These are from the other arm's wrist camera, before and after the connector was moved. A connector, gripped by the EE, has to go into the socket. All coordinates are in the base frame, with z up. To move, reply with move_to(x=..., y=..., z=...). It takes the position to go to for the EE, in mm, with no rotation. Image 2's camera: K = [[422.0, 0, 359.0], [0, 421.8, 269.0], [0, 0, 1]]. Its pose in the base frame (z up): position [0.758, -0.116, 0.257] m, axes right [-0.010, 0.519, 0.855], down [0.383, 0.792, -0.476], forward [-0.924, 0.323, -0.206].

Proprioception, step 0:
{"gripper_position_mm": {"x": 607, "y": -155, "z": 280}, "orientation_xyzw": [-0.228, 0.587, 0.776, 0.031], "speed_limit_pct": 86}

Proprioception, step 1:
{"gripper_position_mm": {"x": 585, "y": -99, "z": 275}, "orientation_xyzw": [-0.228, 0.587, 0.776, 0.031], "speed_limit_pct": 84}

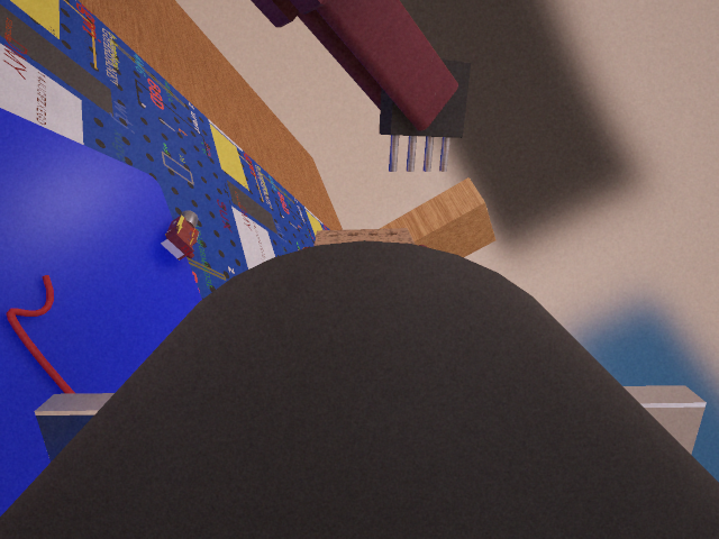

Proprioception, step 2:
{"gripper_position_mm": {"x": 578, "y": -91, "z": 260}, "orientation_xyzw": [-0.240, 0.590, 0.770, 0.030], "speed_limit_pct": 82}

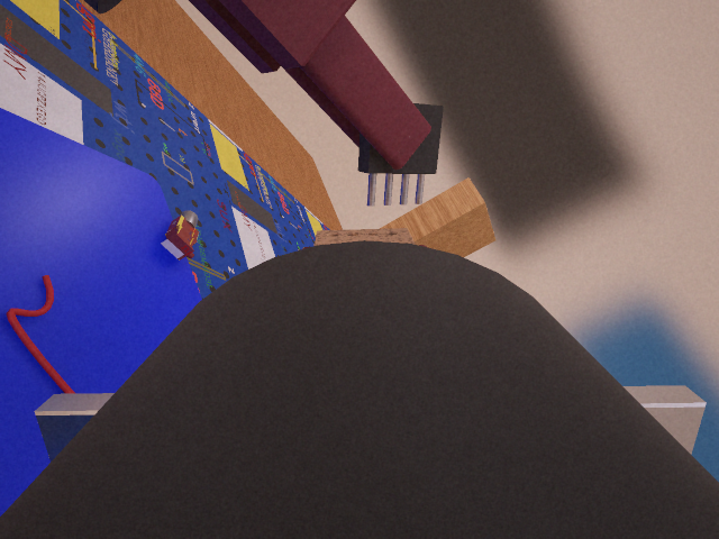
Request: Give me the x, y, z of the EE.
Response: {"x": 578, "y": -91, "z": 260}
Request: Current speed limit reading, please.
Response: 82%
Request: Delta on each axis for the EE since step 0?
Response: {"x": -29, "y": 64, "z": -20}
